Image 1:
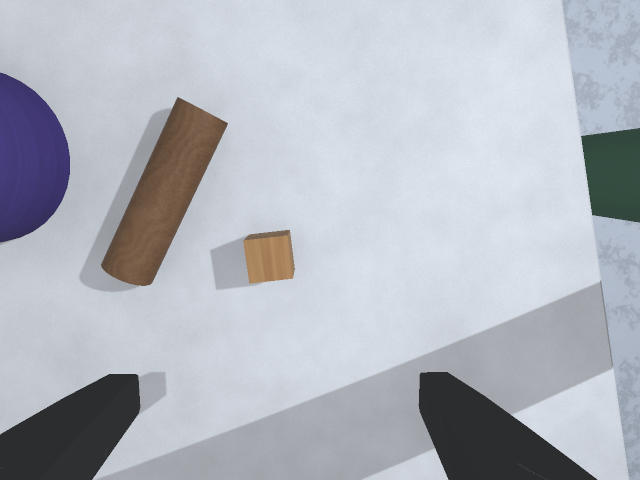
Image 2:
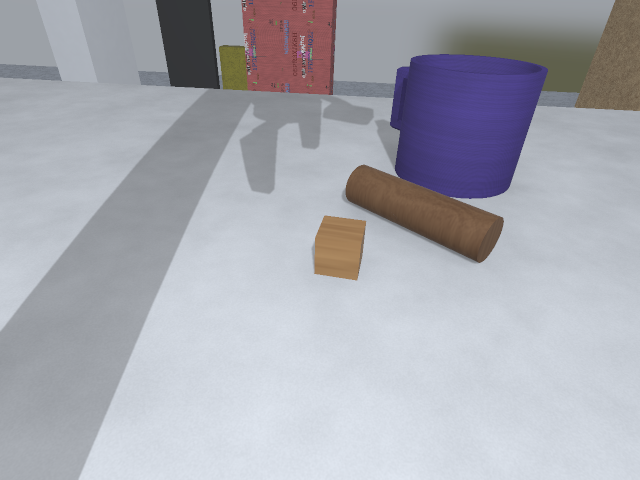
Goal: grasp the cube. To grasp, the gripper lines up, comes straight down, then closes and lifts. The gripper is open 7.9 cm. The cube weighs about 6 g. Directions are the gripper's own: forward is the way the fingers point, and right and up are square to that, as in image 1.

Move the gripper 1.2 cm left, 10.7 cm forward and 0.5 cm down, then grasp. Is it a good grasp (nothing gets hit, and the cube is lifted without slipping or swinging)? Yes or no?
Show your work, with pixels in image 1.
Open fingertips: (196, 300) and (349, 299)
Their height above the table: 1.0 cm
Way in: clear.
Between the pads: nothing. They close 0.6 cm to the side of it.
Answer: No
